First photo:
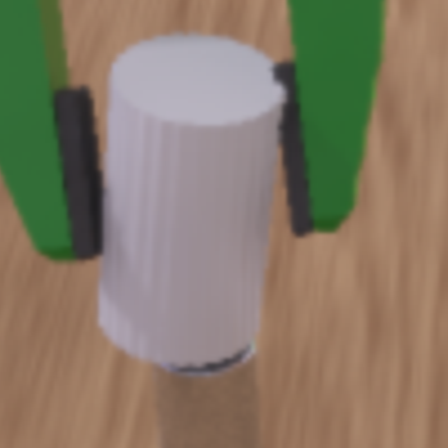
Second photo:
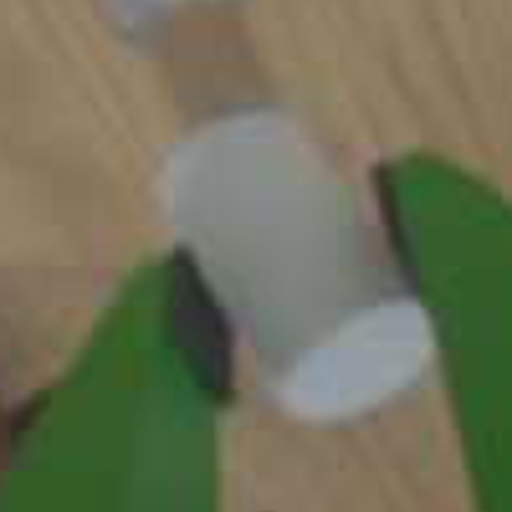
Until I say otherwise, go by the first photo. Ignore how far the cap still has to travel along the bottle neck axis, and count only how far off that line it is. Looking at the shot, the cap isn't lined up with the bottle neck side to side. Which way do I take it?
Right
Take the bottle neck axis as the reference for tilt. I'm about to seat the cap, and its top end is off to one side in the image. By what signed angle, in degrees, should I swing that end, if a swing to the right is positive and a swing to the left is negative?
-8°
